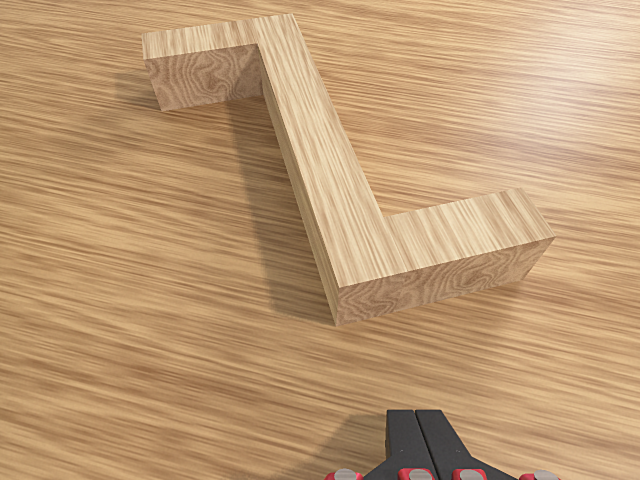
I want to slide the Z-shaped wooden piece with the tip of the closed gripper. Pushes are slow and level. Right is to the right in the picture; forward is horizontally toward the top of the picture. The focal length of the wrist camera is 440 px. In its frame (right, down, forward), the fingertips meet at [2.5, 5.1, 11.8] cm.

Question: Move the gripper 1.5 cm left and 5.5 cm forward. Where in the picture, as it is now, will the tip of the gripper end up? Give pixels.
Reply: [350, 255]

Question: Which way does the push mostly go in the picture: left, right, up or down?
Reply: up

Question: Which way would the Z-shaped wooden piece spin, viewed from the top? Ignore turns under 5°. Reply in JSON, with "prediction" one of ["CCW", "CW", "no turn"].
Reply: {"prediction": "no turn"}

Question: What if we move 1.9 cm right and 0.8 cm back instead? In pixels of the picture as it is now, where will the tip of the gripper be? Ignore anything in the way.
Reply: [490, 463]

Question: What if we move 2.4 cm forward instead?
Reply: [403, 342]

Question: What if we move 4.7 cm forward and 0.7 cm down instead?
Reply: [393, 287]
